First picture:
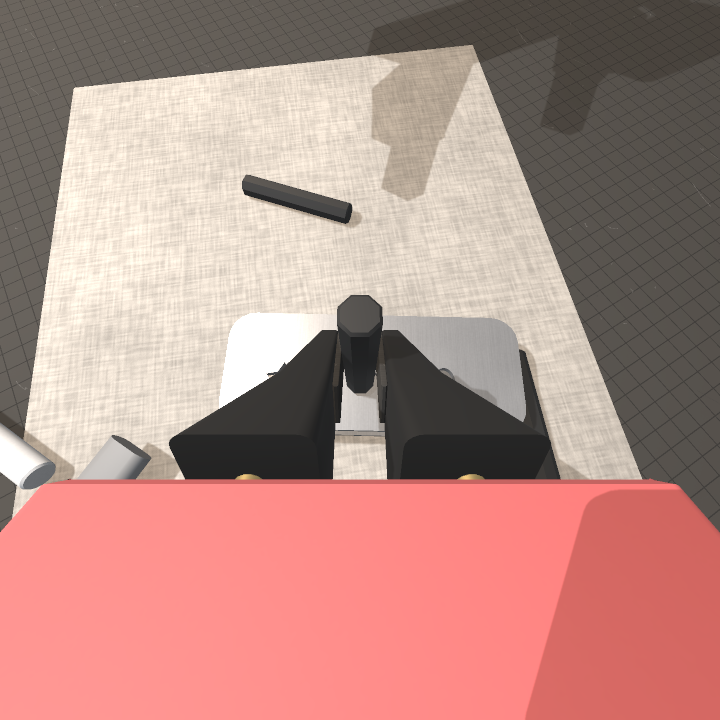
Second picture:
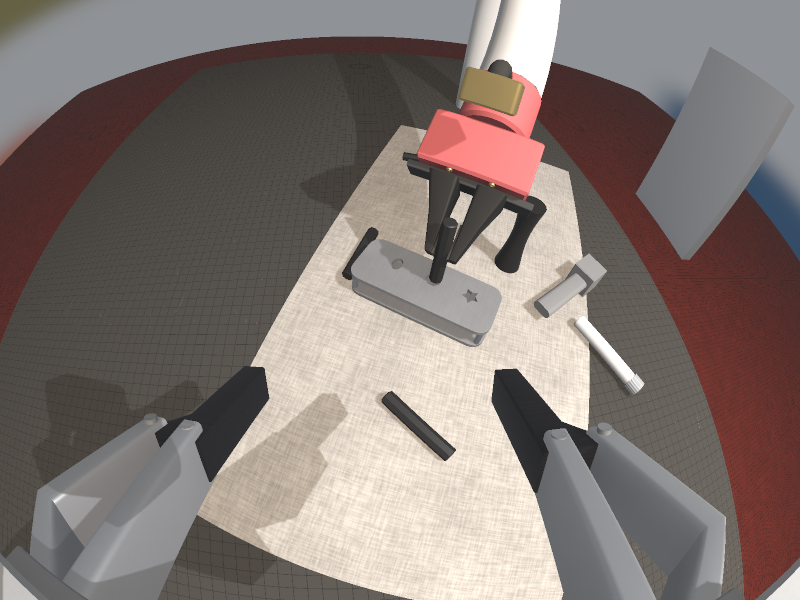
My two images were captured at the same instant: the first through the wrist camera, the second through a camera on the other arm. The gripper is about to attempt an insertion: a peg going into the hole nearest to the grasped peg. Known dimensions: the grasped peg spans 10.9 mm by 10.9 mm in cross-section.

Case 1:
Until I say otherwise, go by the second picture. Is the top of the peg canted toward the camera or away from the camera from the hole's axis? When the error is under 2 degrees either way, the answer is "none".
none
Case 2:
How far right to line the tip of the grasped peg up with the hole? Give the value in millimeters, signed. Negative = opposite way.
-1.6
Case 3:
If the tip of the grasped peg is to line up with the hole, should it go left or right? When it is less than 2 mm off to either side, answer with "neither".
neither
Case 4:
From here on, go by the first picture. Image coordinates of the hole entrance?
[363, 381]
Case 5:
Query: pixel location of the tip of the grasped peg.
[360, 381]
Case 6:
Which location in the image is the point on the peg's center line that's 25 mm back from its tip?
[360, 363]
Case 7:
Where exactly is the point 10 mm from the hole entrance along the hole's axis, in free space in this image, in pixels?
[363, 375]
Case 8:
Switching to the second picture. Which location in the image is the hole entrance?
[433, 279]
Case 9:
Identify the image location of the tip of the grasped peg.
[435, 278]
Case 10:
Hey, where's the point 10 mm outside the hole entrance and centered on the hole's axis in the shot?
[435, 272]
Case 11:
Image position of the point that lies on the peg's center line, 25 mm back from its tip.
[440, 259]
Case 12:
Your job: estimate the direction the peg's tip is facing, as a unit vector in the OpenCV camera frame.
[-0.09, 0.58, 0.81]
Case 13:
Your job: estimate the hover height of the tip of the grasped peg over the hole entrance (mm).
1.6
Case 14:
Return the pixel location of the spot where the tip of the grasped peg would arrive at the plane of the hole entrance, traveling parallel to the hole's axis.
[435, 280]
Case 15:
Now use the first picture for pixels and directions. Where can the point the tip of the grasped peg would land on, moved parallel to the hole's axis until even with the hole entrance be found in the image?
[360, 382]
